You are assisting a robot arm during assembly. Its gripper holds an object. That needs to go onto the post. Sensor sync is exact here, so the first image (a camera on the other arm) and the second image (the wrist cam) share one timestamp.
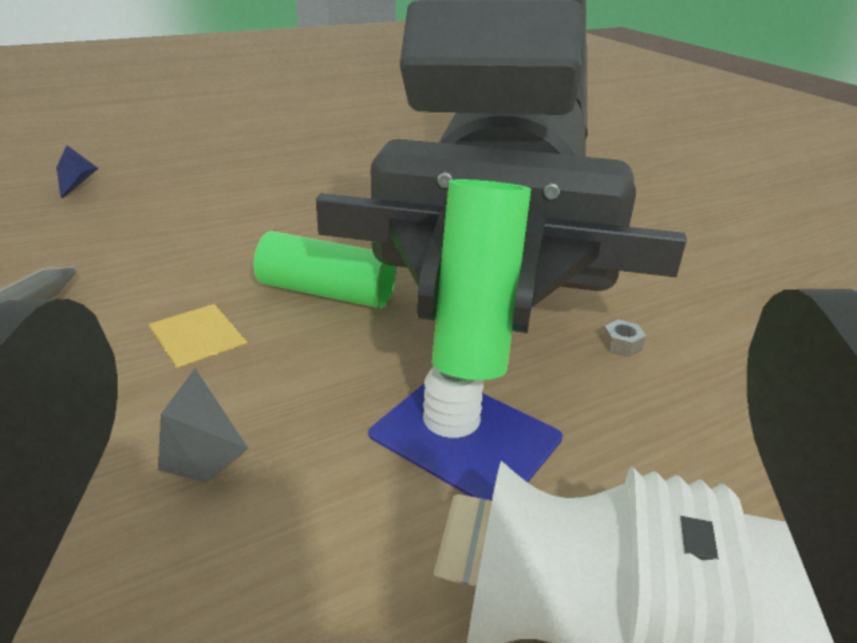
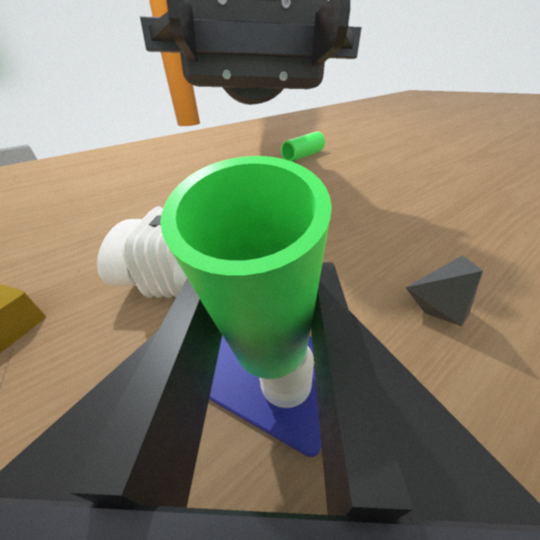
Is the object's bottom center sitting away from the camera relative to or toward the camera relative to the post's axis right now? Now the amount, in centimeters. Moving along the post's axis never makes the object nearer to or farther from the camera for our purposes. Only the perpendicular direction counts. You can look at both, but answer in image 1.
toward, 0.16 cm
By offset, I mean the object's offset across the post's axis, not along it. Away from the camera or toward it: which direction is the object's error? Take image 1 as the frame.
Toward the camera.
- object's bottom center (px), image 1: (469, 365)
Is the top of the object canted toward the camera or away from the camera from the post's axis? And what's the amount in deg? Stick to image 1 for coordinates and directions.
away, 16°
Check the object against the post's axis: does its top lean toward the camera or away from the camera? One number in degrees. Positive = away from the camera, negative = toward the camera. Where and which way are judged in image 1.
+16
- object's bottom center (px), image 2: (270, 340)
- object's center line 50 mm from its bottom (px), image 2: (247, 216)
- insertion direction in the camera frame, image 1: [-0.03, 0.84, 0.54]
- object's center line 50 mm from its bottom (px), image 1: (488, 192)
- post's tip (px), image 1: (454, 372)
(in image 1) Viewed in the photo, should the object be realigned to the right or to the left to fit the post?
Left
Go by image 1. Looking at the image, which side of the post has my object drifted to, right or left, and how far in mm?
Right, 4.1 mm
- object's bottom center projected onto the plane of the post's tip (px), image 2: (271, 348)
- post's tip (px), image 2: (285, 351)
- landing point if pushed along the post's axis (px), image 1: (468, 376)
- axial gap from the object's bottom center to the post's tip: 0.41 cm
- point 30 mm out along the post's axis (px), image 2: (283, 276)
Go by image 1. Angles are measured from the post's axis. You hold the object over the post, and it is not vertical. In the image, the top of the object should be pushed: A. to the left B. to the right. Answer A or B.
A
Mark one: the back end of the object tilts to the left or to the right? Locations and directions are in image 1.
right
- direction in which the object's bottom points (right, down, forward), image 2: [0.06, 0.56, 0.82]
